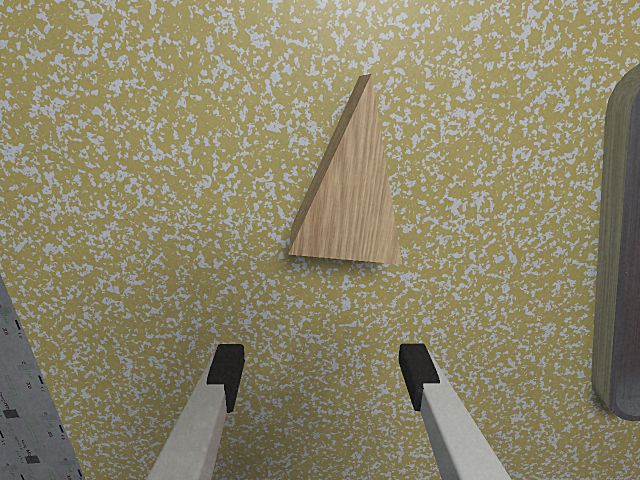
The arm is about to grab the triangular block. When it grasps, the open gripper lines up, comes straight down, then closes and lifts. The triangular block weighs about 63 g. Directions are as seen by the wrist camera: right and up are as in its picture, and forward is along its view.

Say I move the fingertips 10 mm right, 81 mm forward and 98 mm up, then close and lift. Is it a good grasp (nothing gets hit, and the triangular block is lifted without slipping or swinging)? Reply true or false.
true
